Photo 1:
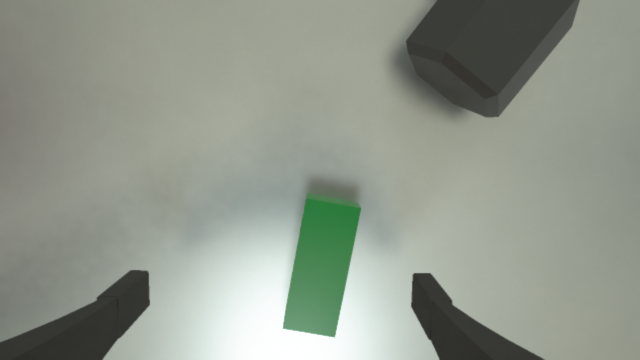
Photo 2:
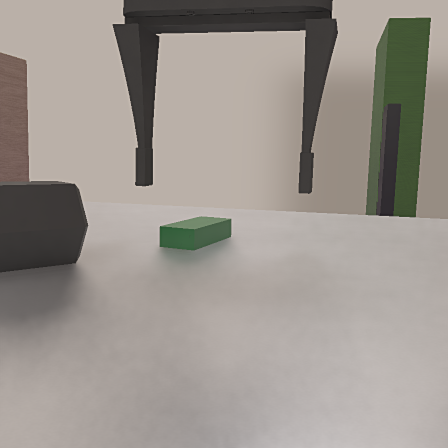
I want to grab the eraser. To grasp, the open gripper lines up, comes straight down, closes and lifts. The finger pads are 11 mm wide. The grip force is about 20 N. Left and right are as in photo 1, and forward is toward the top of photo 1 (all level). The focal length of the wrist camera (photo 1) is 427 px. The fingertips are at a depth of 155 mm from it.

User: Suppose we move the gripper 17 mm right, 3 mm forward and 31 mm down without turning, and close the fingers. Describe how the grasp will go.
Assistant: It's held firmly, and lifts cleanly.
